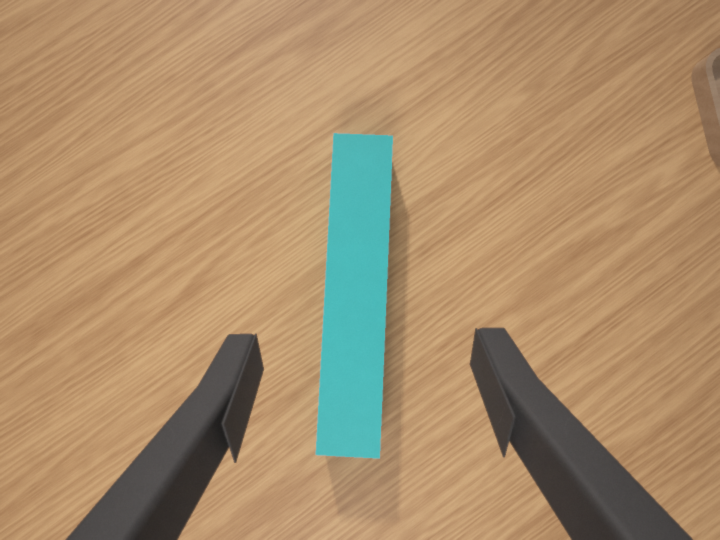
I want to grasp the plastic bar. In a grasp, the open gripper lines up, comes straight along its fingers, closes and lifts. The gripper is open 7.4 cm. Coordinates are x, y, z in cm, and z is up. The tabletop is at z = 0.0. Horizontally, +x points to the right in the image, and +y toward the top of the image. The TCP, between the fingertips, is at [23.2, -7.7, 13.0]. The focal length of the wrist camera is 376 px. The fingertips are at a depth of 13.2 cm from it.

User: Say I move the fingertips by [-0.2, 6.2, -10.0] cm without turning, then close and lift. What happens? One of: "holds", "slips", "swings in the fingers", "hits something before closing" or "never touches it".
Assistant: holds
